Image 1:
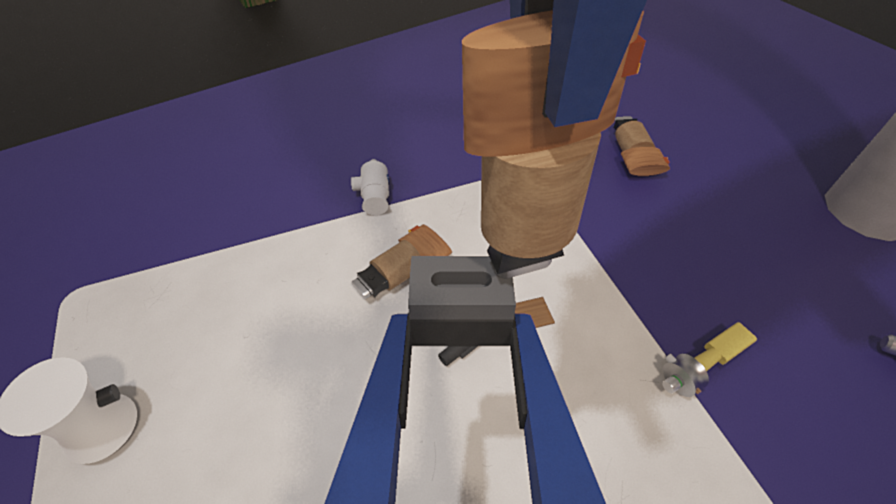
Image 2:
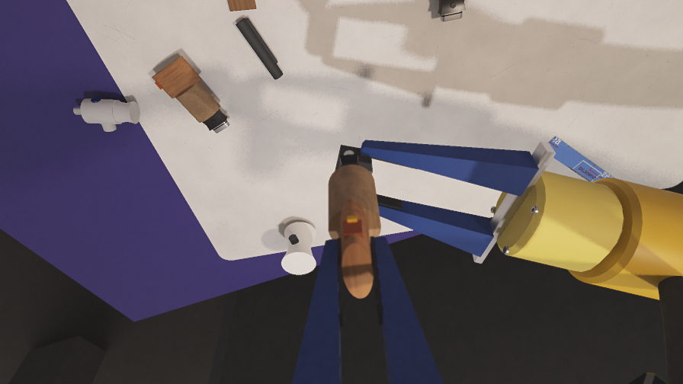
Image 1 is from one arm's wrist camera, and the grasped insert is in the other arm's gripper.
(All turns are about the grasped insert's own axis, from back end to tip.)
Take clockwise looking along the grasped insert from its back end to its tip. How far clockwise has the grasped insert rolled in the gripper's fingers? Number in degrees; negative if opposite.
-3.3
